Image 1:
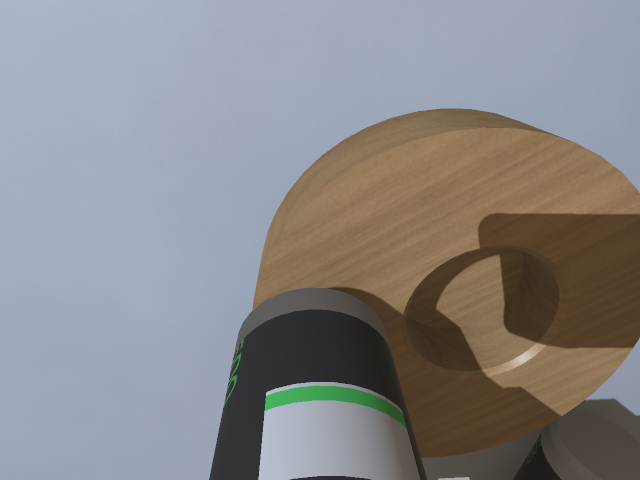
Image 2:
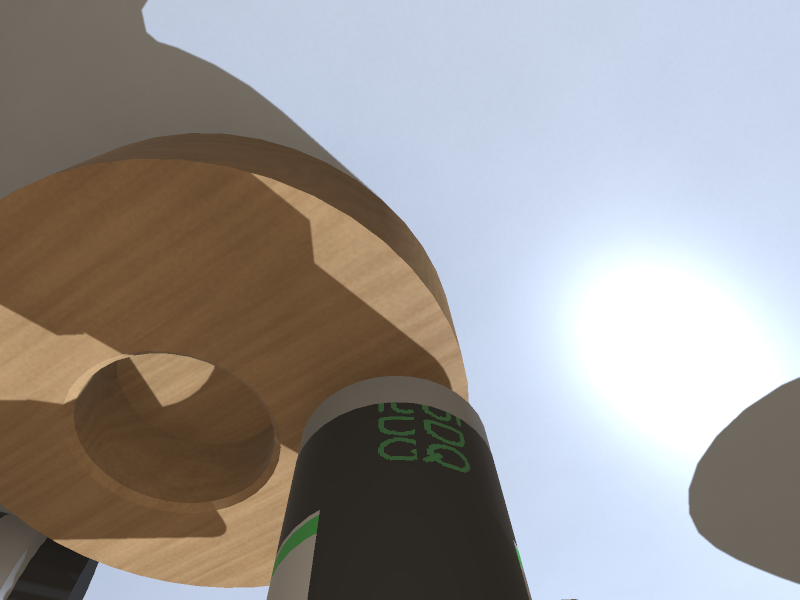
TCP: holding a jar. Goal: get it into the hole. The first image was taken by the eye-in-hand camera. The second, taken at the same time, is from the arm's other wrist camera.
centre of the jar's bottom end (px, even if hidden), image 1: [311, 342]
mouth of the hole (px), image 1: [484, 318]
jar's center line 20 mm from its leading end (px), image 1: [314, 416]
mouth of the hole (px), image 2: [174, 439]
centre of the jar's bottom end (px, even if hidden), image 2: [394, 446]
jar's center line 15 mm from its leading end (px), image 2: [396, 511]
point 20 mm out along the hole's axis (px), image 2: [129, 527]
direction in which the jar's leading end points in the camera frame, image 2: [-0.03, -0.44, 0.90]
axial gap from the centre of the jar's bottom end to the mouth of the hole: 5 mm
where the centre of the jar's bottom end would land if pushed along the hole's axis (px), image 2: [393, 427]
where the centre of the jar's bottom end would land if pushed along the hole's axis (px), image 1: [311, 328]
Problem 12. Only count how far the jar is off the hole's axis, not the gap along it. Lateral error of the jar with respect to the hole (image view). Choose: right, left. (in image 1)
Left
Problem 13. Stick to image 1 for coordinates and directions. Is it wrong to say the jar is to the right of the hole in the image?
Yes
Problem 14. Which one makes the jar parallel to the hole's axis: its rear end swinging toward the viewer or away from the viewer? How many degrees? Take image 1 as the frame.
1° toward
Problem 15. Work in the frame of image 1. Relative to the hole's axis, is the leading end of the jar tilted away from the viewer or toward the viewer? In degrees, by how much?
1° toward
